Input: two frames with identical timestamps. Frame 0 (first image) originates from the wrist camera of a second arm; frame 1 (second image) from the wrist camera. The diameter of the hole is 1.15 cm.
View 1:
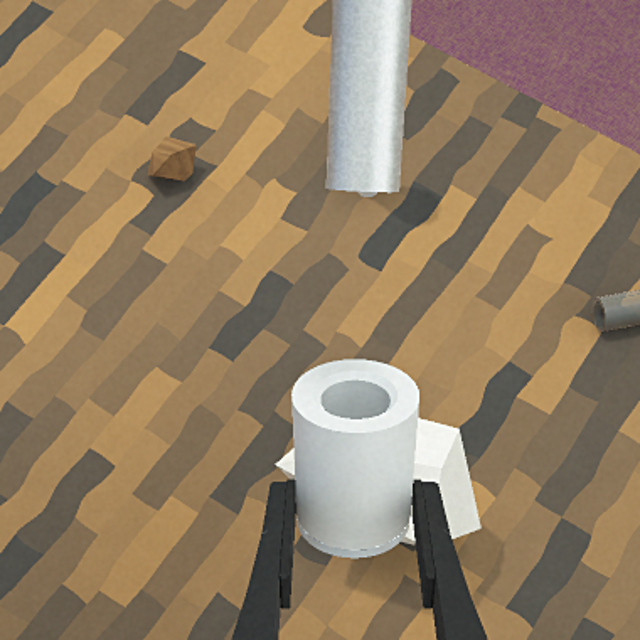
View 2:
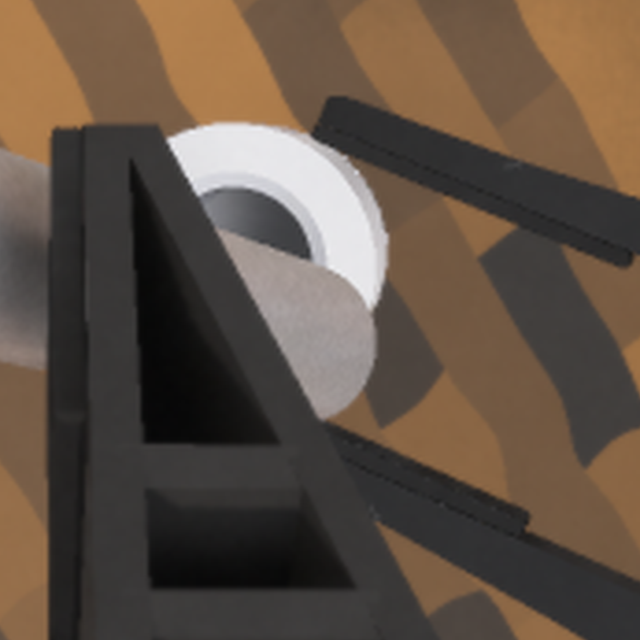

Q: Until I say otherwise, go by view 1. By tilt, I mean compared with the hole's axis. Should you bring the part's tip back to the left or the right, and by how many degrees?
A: The right, 1.9°
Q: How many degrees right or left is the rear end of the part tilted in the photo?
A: 1.9° right.
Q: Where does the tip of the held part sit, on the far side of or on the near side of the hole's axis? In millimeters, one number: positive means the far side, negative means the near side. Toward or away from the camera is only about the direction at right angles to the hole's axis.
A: -8
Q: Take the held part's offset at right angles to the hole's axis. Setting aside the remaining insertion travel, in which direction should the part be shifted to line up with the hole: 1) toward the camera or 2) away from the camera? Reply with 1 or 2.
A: 2
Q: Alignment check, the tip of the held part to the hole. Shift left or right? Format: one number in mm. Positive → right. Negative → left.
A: 0
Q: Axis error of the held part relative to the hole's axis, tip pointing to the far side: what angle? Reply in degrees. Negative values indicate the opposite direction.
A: -19.8
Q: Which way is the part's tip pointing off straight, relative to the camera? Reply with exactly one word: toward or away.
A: toward
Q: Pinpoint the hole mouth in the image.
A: (355, 394)
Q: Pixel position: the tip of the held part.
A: (362, 190)
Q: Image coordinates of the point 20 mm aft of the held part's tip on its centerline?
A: (371, 13)
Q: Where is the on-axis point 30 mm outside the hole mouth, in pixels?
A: (358, 216)
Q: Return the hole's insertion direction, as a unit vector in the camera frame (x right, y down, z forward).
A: [0.00, 0.75, 0.66]
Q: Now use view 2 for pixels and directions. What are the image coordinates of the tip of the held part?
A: (300, 343)
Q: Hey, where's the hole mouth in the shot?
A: (233, 265)
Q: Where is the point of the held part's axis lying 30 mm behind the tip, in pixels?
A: (85, 281)
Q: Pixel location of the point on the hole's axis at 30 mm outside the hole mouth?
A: (191, 288)
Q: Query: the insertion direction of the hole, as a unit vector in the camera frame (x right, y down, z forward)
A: [0.17, 0.10, 0.98]
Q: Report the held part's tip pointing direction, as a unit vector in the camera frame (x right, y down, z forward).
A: [0.45, 0.25, 0.86]
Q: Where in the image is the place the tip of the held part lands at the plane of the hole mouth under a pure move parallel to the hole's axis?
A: (331, 304)
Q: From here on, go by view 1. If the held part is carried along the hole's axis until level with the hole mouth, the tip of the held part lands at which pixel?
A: (357, 422)
